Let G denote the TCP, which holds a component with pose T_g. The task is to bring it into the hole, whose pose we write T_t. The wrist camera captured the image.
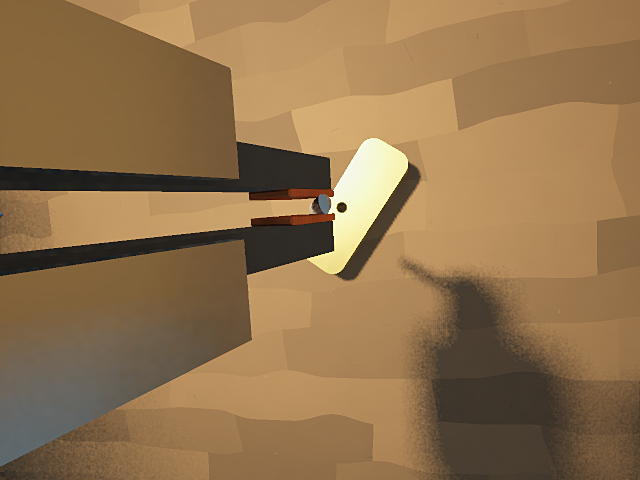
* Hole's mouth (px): (341, 207)
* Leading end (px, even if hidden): (315, 208)
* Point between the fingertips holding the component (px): (315, 206)
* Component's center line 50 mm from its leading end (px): (321, 205)
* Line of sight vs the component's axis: 2 deg
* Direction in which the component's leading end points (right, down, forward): [-0.05, -0.07, 1.00]
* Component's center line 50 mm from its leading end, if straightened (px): (268, 202)
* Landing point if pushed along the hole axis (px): (346, 212)
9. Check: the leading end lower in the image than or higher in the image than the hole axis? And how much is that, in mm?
Lower, 3 mm
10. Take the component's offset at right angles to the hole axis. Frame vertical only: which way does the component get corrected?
Toward the top
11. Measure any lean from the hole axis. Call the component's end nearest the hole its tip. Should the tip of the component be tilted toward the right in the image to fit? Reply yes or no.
yes
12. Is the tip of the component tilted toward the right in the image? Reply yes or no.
no
